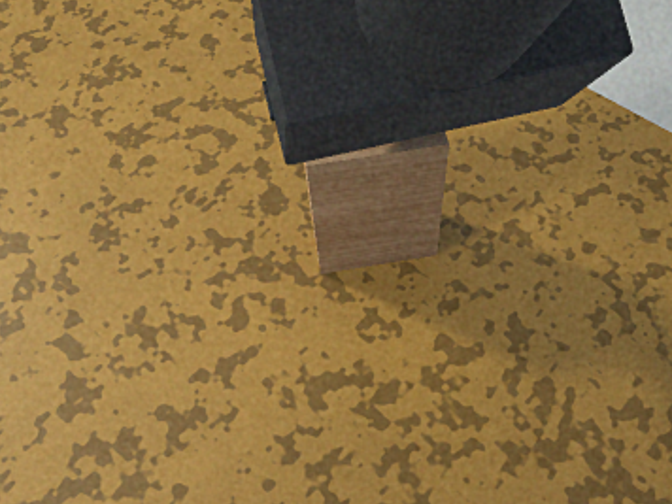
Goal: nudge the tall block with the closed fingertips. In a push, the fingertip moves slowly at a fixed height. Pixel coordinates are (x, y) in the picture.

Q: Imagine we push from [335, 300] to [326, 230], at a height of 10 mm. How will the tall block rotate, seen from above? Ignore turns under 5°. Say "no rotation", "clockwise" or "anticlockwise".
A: clockwise
